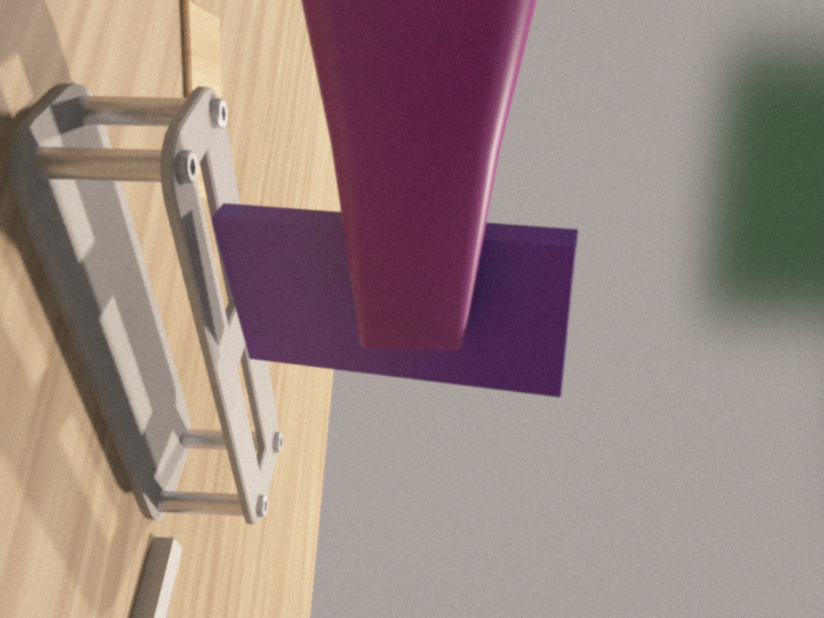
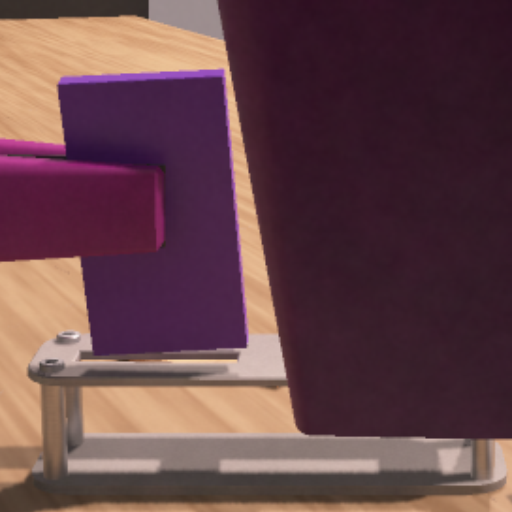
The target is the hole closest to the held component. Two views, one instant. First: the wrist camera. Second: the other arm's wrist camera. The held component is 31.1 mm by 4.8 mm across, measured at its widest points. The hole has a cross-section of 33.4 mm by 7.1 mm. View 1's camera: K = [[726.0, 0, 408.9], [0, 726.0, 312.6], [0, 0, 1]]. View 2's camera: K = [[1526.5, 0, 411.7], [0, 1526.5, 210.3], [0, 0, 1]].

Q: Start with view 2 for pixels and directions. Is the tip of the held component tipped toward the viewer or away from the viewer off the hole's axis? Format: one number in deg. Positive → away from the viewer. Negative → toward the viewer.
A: +9.6
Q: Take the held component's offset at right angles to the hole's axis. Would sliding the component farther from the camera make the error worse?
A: No
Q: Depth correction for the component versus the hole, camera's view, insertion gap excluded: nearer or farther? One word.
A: farther
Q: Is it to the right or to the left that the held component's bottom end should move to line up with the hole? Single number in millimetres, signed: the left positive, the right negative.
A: +2.9
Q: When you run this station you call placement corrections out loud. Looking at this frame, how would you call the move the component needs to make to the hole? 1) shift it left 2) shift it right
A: 1
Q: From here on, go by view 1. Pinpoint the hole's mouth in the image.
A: (219, 243)
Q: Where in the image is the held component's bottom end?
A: (236, 285)
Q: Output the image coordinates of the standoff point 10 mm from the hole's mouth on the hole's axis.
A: (273, 245)
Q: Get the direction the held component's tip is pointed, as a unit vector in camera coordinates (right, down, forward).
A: [-0.97, -0.10, 0.21]
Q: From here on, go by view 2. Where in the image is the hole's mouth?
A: (157, 356)
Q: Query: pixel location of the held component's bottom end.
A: (171, 347)
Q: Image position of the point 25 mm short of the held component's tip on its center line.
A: (159, 234)
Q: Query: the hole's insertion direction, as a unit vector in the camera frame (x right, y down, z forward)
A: [-0.02, 0.98, 0.22]
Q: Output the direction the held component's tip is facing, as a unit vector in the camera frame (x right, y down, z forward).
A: [0.04, 0.92, 0.39]
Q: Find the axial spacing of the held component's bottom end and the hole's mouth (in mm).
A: 4.3 mm
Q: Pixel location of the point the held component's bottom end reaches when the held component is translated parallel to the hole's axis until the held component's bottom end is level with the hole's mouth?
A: (172, 367)
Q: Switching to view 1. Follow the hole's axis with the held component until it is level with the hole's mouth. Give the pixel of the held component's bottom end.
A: (212, 285)
